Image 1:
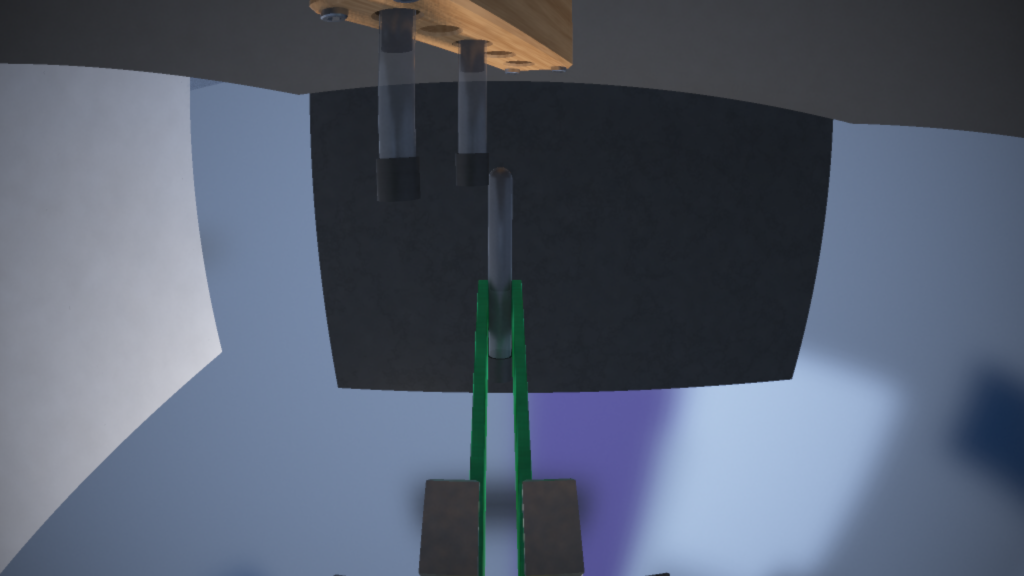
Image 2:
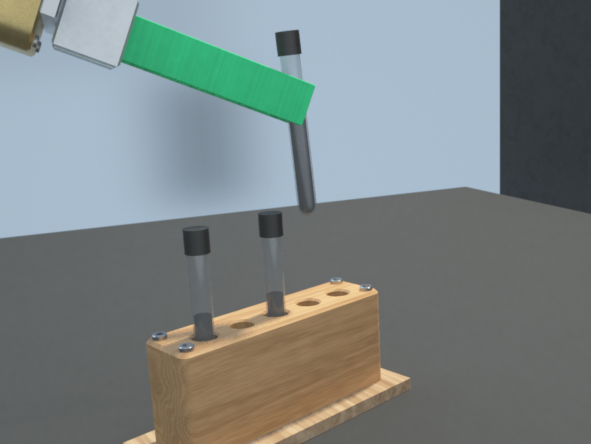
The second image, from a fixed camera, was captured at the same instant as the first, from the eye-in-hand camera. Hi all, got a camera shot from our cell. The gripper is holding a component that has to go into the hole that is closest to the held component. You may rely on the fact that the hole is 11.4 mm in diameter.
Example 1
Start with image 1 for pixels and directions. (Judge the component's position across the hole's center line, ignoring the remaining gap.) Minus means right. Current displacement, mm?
-1 mm
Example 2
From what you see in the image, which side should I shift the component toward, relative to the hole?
The left
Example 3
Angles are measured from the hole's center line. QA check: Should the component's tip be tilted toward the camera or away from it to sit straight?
The tip should be tilted 4° toward the camera.
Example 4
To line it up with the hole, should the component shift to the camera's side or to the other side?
the camera's side
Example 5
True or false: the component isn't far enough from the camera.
False
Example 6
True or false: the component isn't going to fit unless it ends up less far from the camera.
True
